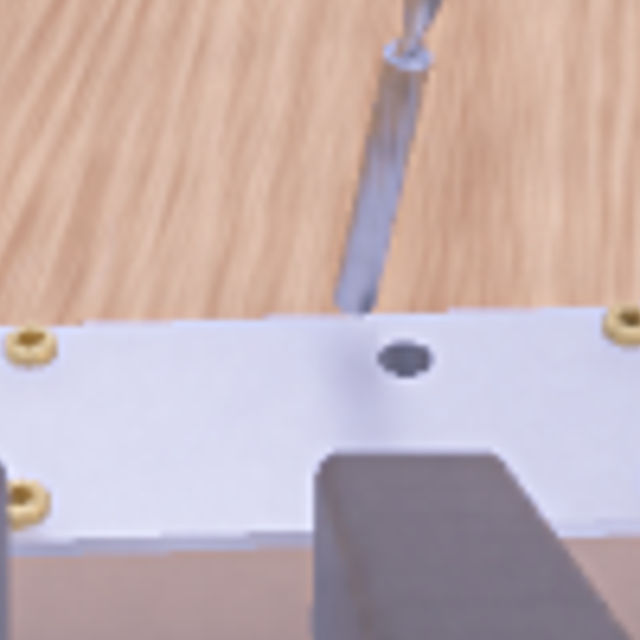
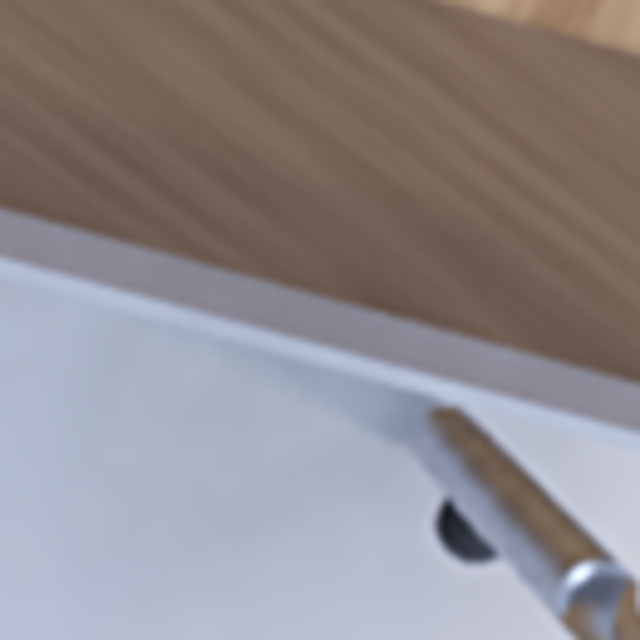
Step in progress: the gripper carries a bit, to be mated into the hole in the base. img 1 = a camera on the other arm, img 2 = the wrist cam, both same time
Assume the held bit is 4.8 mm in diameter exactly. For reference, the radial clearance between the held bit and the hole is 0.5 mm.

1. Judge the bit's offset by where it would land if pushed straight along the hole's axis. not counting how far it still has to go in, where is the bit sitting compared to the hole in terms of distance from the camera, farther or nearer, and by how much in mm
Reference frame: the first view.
farther, 4.8 mm
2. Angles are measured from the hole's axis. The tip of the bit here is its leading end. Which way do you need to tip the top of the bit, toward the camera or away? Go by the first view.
away
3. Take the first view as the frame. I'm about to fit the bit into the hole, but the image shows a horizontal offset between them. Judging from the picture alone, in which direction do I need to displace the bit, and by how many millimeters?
Right, 5.7 mm.
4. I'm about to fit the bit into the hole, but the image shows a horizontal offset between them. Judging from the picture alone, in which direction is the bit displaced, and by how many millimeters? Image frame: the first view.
Left, 5.7 mm.
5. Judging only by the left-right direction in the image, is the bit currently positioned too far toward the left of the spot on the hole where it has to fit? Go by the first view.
Yes
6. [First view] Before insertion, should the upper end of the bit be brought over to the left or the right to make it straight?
left
